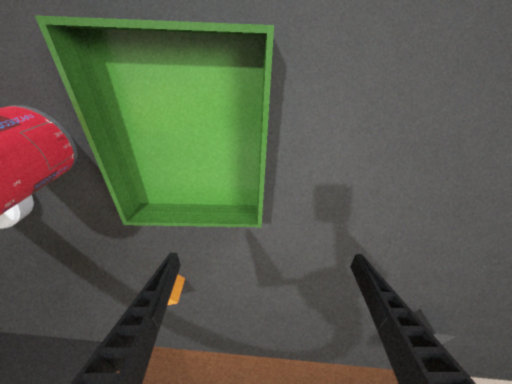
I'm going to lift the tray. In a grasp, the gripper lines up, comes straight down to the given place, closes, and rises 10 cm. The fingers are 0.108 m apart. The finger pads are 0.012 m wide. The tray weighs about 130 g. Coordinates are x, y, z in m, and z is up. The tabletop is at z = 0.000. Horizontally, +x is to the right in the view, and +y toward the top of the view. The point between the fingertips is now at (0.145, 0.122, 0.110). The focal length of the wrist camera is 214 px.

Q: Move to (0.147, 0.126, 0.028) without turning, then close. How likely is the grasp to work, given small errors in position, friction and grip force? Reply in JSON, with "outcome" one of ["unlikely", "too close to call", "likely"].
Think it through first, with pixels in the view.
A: Open fingertips: (205, 183) and (321, 184)
Their height above the table: 0.028 m
Way in: clear.
The fingers overlap it by 0.007 m from their tips.
Width at the pads: 0.003 m
Once gripped, the pads press on it head-on.
Weight: about 130 g
Center of mass: (187, 140), 0.076 m horizontally from the middle of where it's gripped
The pads can hold that.
Answer: {"outcome": "likely"}

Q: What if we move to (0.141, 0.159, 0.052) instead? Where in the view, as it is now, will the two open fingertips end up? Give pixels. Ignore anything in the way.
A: (186, 162) and (330, 164)

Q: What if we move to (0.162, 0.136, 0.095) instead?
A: (207, 225) and (374, 227)

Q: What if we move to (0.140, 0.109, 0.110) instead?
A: (175, 272) and (339, 273)

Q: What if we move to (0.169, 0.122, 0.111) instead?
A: (217, 259) and (390, 260)
